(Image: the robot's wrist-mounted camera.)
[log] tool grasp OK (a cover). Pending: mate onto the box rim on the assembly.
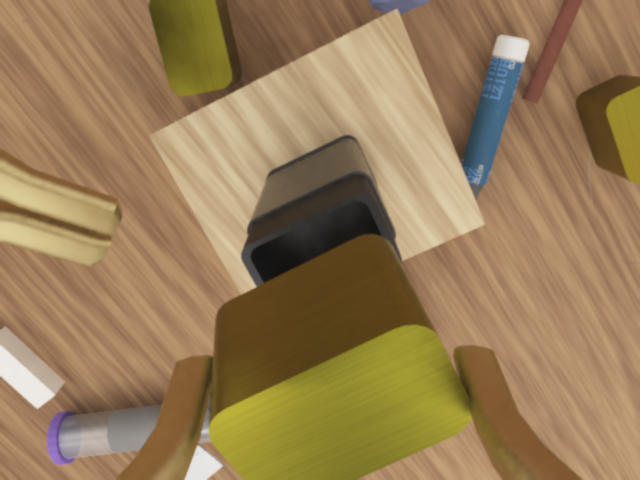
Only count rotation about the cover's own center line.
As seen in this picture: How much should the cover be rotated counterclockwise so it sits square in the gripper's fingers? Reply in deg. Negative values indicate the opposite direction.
-24

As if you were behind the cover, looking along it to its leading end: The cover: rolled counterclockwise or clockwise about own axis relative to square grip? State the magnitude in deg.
Counterclockwise, 24°

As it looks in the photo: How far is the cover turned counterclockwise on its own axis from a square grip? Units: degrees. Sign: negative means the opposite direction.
24

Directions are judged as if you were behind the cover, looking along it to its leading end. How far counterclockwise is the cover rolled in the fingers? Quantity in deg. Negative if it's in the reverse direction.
24
